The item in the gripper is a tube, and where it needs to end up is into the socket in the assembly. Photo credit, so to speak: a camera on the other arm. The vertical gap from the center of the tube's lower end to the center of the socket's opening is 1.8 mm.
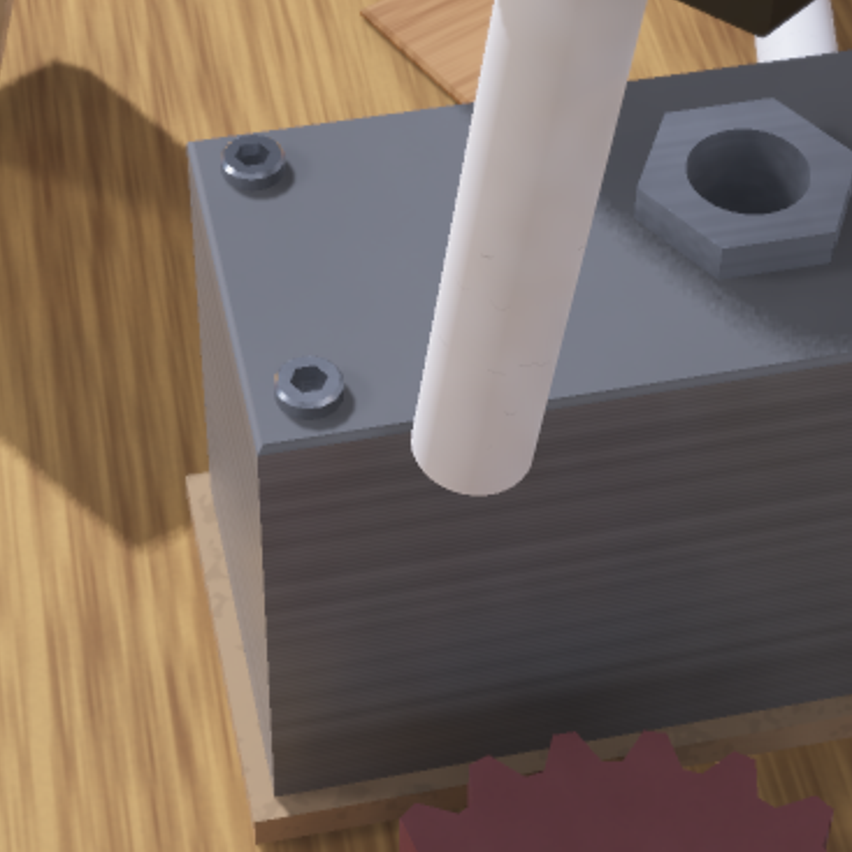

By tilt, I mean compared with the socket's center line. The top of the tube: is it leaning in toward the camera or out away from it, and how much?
In toward the camera, 3 degrees
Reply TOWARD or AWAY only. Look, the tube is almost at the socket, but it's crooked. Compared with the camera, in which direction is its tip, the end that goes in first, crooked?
AWAY
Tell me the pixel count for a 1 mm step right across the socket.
11.0
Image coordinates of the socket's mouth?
(748, 171)
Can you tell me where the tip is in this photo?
(472, 444)
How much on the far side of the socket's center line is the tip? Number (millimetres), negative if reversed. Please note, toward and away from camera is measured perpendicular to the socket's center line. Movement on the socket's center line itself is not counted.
-37.5
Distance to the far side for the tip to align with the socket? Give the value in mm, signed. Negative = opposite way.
37.5
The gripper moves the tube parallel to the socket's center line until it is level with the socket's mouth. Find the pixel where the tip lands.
(472, 459)
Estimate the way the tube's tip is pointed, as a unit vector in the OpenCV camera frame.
[-0.11, 0.67, 0.74]
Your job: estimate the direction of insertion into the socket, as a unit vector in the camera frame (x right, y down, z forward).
[-0.01, 0.72, 0.69]
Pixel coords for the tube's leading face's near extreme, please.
(465, 494)
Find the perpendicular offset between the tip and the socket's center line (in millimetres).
43.3 mm
